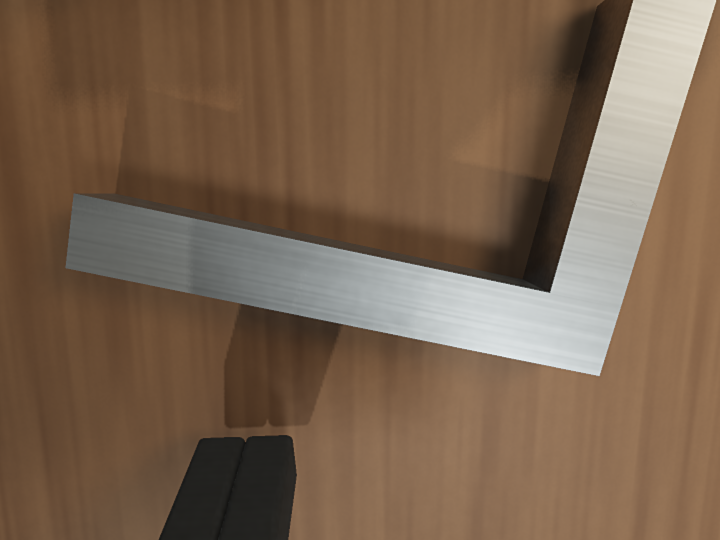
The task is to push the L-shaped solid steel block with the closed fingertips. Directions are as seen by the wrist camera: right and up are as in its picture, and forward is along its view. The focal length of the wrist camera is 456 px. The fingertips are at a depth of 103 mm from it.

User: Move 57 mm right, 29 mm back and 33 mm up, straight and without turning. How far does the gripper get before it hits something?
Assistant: All the way

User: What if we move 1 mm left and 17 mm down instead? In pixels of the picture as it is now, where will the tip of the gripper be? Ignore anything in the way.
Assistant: [246, 533]

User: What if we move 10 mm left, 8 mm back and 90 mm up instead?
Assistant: [190, 42]
